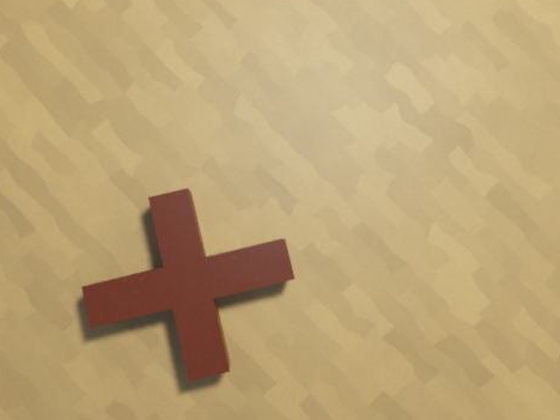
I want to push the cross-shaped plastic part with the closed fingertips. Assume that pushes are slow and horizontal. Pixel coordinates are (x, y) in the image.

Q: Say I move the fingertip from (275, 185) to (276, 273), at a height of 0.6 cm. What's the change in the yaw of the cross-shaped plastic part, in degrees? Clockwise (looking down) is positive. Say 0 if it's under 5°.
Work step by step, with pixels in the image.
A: In the image, it goes mostly down.
The center of mass is at (190, 281).
The push's line passes right of the center of mass.
Pushing down, right of the center of mass, turns it clockwise.
Answer: 22
